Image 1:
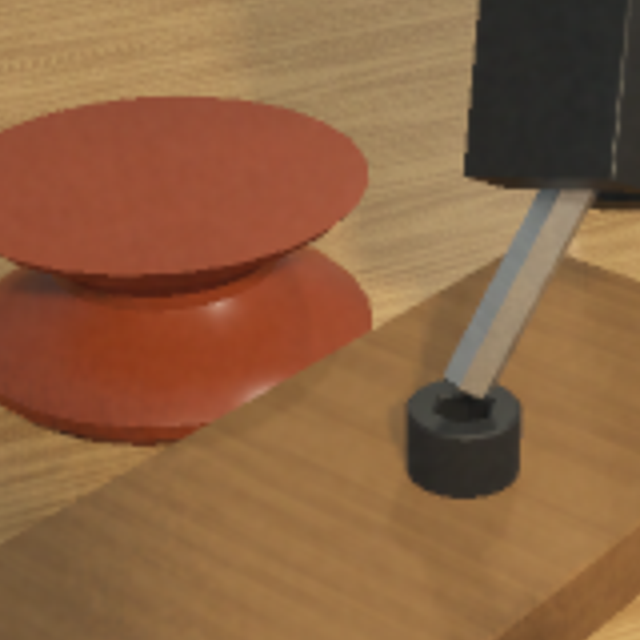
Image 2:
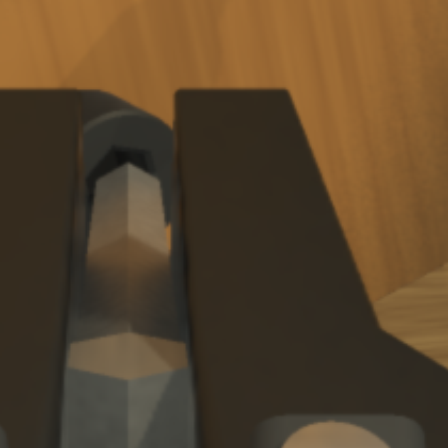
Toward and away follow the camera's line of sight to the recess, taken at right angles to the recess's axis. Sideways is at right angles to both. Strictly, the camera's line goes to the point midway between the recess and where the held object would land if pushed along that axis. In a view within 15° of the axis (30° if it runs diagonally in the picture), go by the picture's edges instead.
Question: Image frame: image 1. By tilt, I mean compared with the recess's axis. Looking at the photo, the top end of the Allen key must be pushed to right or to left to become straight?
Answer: left
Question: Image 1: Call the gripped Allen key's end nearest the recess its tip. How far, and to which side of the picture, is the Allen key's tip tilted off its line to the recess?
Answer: 25.7° to the left
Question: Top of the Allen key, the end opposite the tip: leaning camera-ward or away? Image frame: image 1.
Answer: Away
